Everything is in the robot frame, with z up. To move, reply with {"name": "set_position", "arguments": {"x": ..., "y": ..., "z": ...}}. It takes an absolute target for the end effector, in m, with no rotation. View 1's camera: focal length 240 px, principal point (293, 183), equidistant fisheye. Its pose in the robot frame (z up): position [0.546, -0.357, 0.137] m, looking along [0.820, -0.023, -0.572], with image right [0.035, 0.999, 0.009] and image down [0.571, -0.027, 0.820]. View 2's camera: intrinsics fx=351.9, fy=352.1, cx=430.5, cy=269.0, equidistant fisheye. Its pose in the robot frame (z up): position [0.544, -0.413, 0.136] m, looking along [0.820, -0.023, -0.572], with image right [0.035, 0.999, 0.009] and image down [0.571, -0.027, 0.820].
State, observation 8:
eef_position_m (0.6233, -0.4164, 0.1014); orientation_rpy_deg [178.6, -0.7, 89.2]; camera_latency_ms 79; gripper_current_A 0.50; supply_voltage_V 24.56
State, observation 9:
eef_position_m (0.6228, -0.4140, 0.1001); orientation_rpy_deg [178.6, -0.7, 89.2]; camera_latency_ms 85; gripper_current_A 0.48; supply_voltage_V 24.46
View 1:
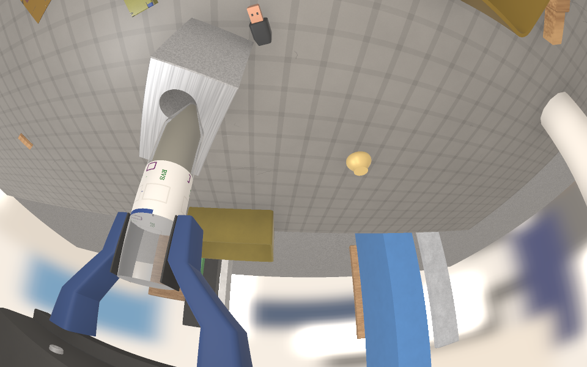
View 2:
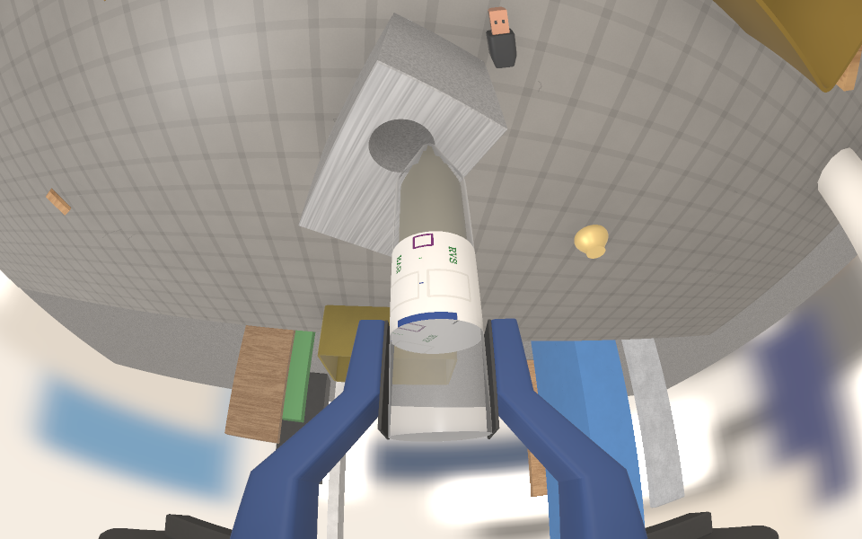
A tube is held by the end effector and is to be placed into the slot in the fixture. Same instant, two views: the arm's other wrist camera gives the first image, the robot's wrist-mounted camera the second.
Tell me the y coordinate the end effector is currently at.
-0.4140
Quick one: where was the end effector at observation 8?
(0.6233, -0.4164, 0.1014)
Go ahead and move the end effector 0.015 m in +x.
{"name": "set_position", "arguments": {"x": 0.6378, "y": -0.4140, "z": 0.1001}}
